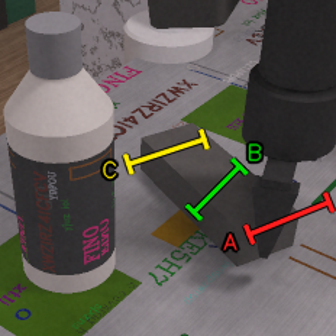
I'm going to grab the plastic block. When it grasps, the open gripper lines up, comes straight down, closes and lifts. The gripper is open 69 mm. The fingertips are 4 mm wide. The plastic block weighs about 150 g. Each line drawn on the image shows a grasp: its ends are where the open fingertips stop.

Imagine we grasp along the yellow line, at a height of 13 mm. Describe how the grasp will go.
It's held firmly, and lifts cleanly.
